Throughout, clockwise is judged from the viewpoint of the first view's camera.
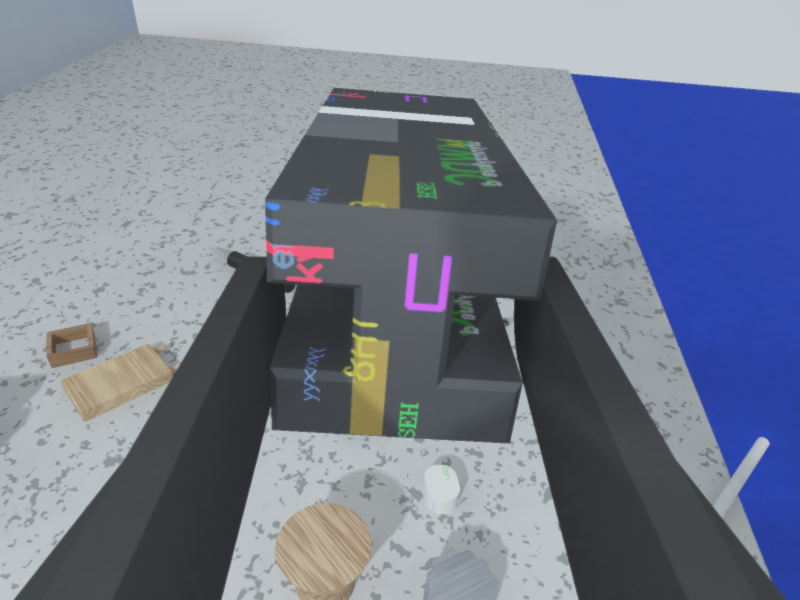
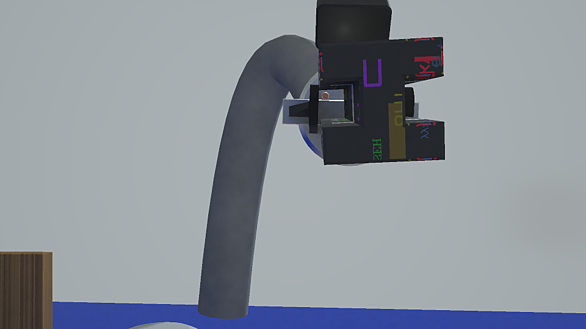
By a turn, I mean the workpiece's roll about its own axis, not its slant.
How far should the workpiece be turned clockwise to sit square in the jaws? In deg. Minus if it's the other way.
-4
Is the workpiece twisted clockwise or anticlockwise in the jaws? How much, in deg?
clockwise, 4 degrees
